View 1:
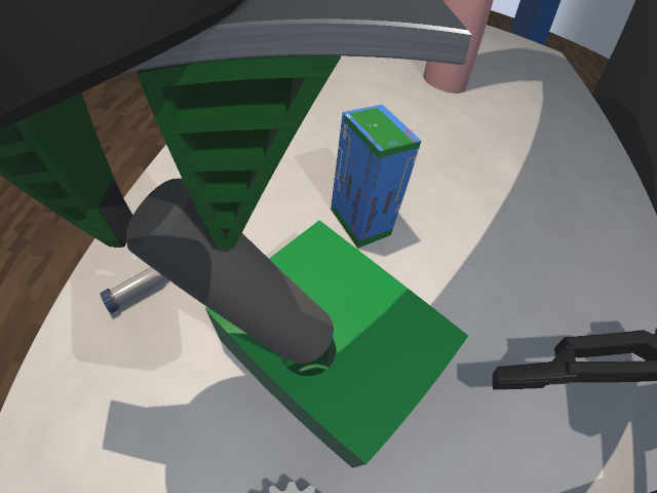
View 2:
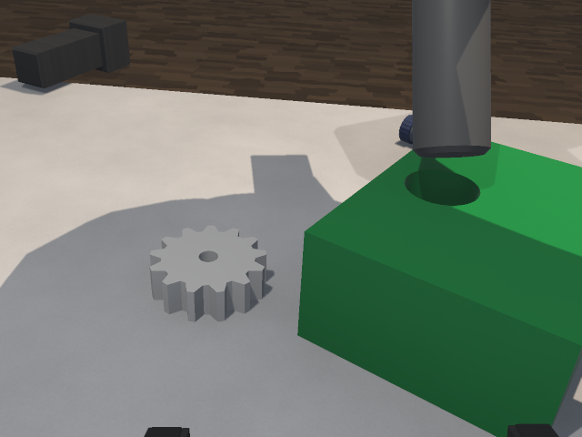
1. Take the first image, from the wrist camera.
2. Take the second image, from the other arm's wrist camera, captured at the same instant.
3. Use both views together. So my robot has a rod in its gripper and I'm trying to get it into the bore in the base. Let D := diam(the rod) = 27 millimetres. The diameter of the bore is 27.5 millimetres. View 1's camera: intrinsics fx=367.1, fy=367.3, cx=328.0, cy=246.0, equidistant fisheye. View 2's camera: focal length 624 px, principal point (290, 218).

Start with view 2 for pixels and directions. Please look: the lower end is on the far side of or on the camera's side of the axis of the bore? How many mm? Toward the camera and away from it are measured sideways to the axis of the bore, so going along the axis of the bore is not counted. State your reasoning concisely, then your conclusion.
View 2: lower end at (451, 155), bore at (442, 186)
View 1: lower end at (308, 336), bore at (307, 349)
Let g be the gap along the axis, d the offset away from view 2's camera, and s the offset to the right in view 2
s ≈ 1.1 mm
In view 2 it looks 11.6 mm out along the axis: 0.89 g + 0.45 d = 11.6
In view 1 it looks 0.1 mm across the axis (right is positive): -0.93 d + 0.37 s = 0.1
Solving: g = 12.9 mm, d = 0.3 mm
=> 0.3 mm to the far side
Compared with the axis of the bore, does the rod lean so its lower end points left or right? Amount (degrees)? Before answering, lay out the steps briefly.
Lower end at (451, 155)
50 mm back along its center line: (450, 14)
If it were straight, that would be at (479, 11)
The difference has a component of 29.4 px left
At about 3.06 px/mm, that's 29.4 / 3.06 = 9.6 mm
Its upper end leans asin(9.6 / 50) = 11° that way, so its lower end points right
=> 11 deg right
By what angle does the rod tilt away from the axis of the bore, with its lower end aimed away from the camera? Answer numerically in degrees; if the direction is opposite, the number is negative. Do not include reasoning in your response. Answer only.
-29
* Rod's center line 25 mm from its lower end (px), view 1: (278, 313)
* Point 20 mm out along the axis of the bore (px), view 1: (308, 332)
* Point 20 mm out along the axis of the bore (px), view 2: (451, 136)
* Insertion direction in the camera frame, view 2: [-0.04, 0.85, 0.52]
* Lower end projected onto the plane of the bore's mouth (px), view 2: (445, 186)
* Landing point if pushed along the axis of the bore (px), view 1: (307, 346)
